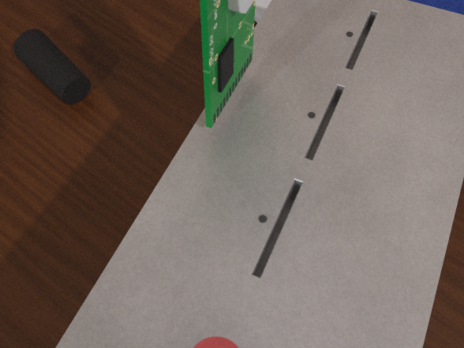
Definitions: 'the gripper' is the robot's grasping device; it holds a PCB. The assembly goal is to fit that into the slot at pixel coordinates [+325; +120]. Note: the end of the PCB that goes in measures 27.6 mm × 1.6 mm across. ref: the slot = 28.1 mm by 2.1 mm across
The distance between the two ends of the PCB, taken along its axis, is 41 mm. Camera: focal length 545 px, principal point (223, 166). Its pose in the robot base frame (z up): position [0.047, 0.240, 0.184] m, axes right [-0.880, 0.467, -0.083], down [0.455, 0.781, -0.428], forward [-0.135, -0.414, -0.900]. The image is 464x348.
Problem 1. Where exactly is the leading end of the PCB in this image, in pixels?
(230, 92)
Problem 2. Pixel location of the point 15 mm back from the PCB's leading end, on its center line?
(230, 51)
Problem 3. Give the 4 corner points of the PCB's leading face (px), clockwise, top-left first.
(247, 58), (252, 60), (211, 128), (205, 127)
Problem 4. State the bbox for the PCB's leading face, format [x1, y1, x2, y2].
[205, 58, 252, 128]
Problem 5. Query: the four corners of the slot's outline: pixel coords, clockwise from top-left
(337, 84), (344, 86), (312, 159), (304, 157)
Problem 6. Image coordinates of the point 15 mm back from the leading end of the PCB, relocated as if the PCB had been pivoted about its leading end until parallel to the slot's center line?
(230, 51)
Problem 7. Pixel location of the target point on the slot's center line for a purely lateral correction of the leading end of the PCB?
(327, 110)
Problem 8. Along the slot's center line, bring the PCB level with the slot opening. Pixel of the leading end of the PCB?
(230, 101)
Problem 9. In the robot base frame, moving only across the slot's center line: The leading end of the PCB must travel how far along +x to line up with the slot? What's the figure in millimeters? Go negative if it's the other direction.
-19.8
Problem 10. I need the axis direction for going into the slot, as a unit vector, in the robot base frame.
[0.14, 0.11, -0.98]
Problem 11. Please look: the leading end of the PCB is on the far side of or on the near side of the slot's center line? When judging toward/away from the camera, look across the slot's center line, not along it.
far side
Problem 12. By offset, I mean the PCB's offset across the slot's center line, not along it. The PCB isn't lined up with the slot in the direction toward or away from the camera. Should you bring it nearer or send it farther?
Nearer
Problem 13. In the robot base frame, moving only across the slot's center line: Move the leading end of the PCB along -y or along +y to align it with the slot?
+y
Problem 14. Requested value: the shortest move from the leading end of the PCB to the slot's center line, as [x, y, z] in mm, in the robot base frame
[-19.8, 18.2, -0.8]
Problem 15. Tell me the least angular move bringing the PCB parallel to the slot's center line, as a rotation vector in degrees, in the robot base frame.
[0, 0, 0]
